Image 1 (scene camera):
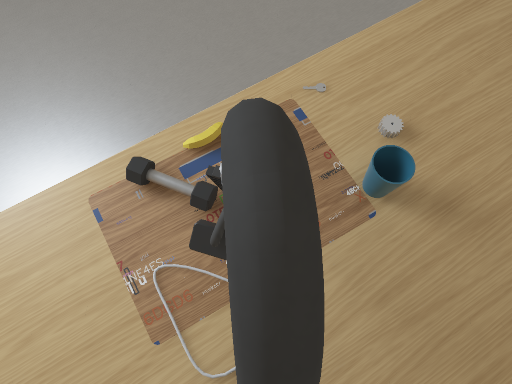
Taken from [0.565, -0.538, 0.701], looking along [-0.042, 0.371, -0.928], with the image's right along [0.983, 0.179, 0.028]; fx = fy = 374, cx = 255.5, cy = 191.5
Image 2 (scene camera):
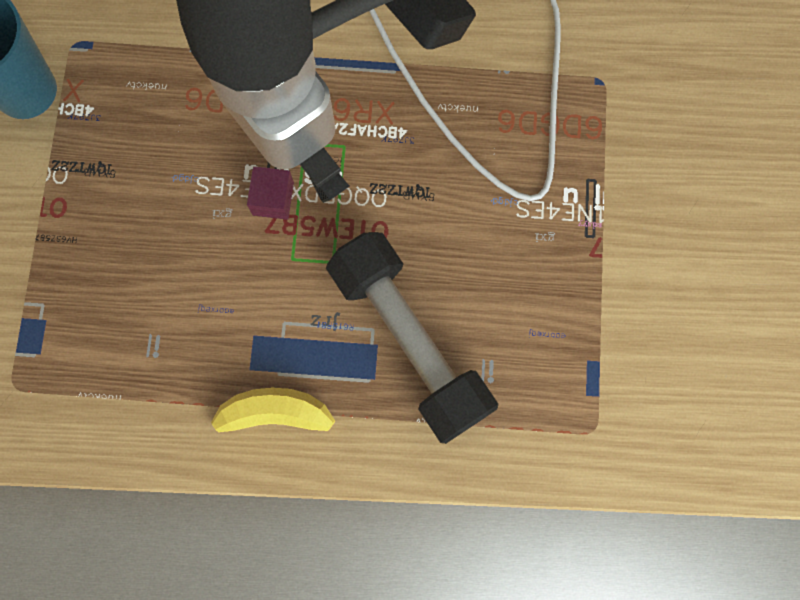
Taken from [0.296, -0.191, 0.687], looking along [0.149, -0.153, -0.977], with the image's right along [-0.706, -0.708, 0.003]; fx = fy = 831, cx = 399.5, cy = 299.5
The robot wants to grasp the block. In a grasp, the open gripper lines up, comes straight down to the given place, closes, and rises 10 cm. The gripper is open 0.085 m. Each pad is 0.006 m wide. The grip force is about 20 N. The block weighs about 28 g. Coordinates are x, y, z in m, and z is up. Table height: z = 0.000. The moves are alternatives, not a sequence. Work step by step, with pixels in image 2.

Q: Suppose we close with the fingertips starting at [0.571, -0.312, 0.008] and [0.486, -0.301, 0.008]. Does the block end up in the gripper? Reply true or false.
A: Open fingertips: [272, 151] and [331, 226]
Their height above the table: 0.008 m
Way in: clear.
The fingers overlap it by 0.021 m from their tips.
They only catch its edge, so the first finger pushes it aside.
Answer: false

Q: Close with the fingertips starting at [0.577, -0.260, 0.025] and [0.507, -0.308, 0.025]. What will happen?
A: Open fingertips: [219, 179] and [317, 198]
Their height above the table: 0.025 m
Way in: clear.
The fingers overlap it by 0.004 m from their tips.
Width at the pads: 0.031 m
Once gripped, the pads press on it head-on.
Weight: about 28 g
Center of mass: [270, 193], 0.000 m horizontally from the middle of where it's gripped
The pads can hold that.
Answer: It's held firmly, and lifts cleanly.
